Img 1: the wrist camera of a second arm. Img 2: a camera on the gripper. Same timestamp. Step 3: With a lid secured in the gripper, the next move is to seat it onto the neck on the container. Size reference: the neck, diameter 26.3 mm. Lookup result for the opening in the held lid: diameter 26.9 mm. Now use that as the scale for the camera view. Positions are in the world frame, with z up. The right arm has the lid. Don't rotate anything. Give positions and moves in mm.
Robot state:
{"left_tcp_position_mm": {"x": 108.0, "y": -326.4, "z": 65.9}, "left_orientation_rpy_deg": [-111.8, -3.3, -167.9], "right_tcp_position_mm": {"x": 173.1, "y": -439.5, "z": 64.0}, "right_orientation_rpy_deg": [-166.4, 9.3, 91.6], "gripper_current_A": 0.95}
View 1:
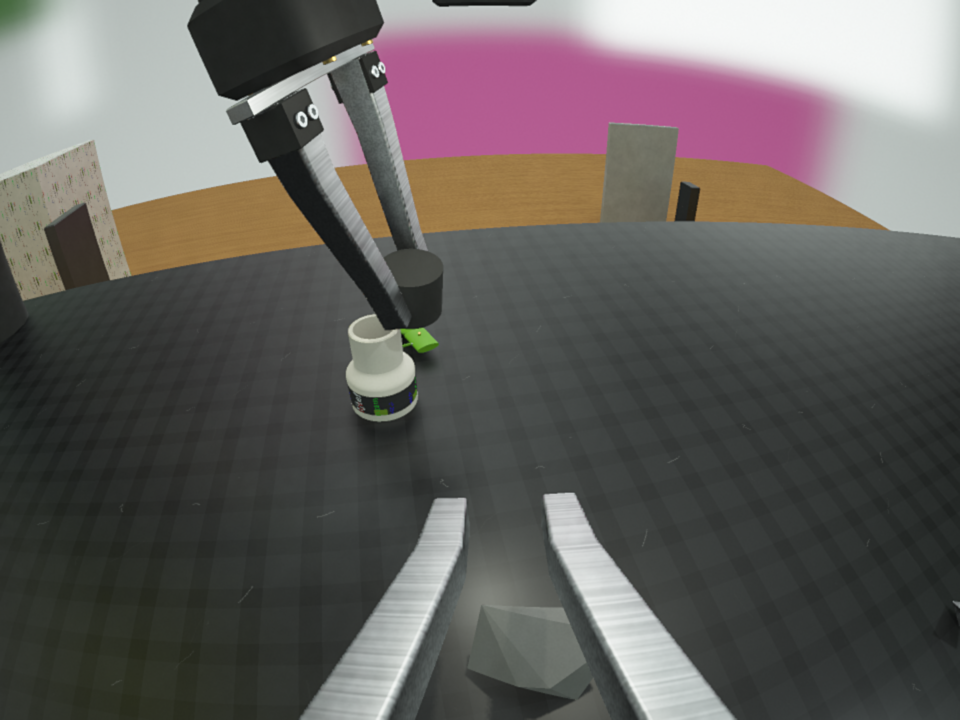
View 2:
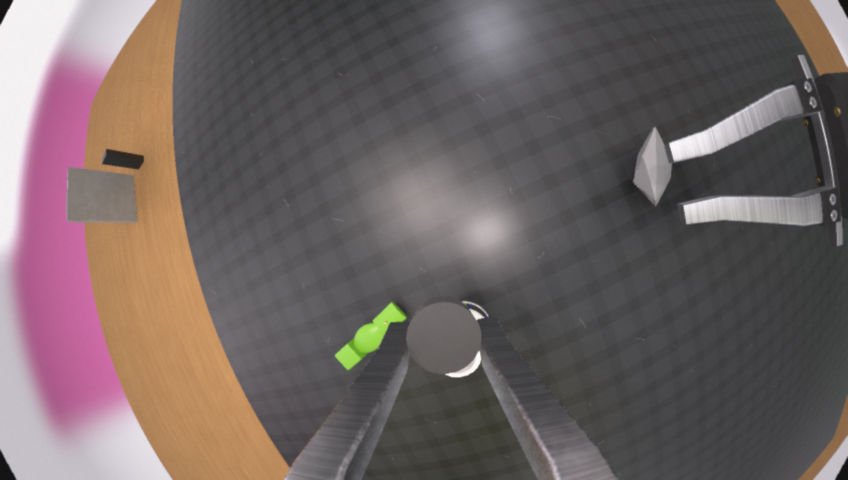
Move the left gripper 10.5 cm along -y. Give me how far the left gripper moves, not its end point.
{"x": 0.0, "y": -105.0, "z": 0.0}
